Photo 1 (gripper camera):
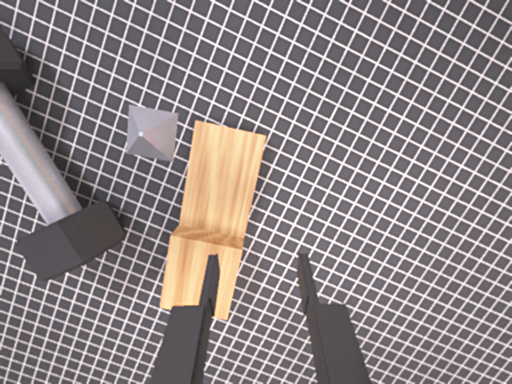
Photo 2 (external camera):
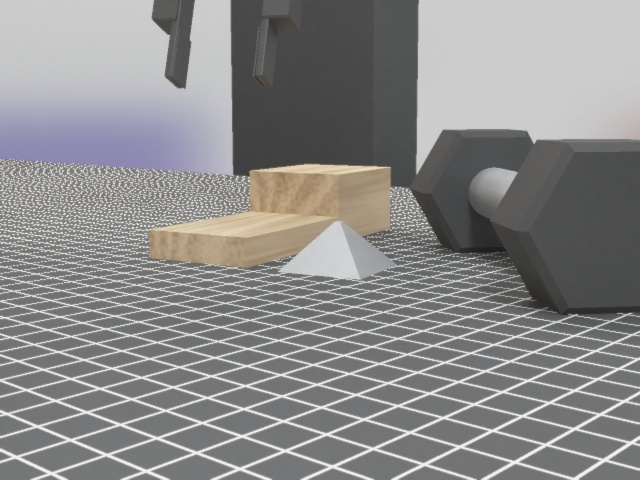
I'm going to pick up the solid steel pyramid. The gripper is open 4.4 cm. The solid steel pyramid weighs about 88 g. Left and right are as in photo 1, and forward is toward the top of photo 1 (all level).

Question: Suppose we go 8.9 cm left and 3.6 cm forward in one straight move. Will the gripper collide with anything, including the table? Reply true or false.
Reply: false
